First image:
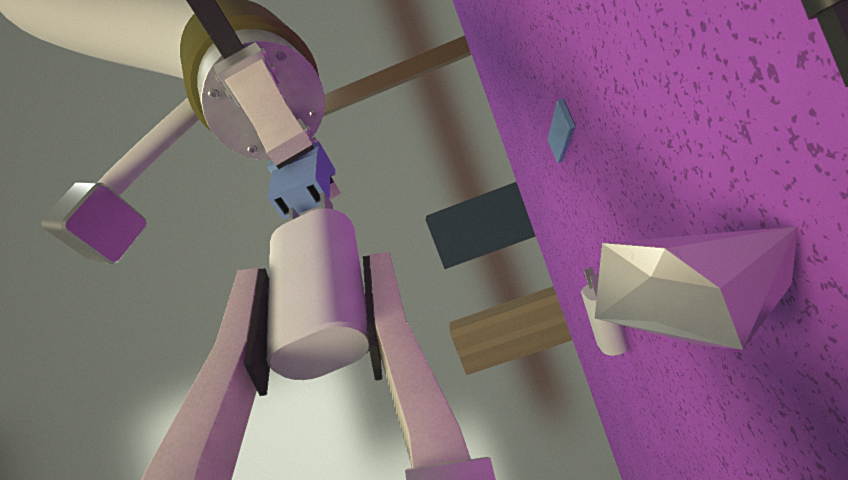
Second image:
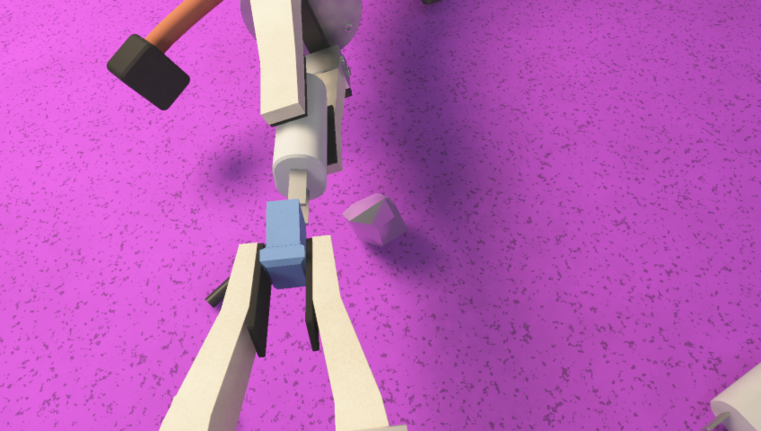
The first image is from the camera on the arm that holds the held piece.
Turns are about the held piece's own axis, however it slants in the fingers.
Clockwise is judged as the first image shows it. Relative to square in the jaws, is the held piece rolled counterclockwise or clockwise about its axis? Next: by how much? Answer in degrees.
counterclockwise, 21°
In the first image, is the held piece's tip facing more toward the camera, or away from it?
away
